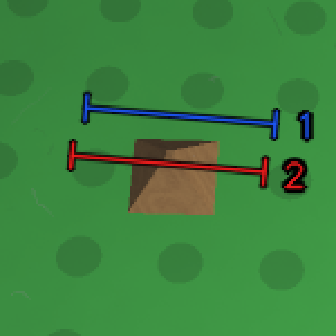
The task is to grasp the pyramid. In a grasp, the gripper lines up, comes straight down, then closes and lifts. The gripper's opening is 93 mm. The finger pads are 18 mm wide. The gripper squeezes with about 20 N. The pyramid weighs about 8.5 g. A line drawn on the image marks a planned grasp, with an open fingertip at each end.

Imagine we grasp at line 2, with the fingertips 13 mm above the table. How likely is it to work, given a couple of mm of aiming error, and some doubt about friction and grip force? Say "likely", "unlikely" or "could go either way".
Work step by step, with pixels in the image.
Open fingertips: [72, 155] and [264, 172]
Way in: clear.
The fingers overlap it by 9 mm from their tips.
They meet a corner or a slope.
That's too steep for friction to hold.
Answer: unlikely
